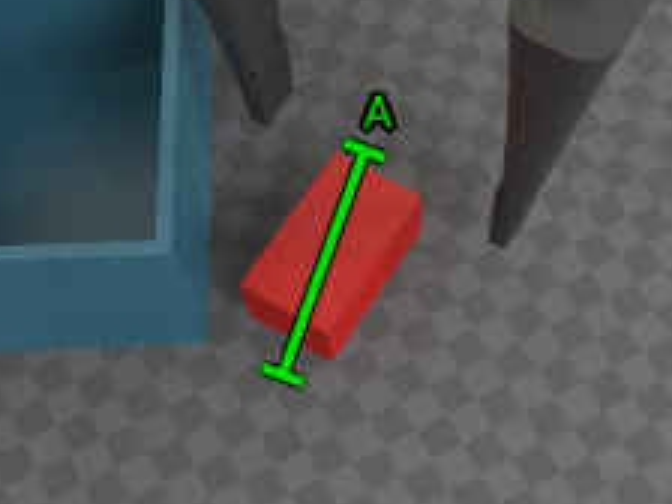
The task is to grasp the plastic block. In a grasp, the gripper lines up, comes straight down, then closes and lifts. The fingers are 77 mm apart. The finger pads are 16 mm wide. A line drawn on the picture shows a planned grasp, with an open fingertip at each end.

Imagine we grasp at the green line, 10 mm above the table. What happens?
It's held firmly, and lifts cleanly.
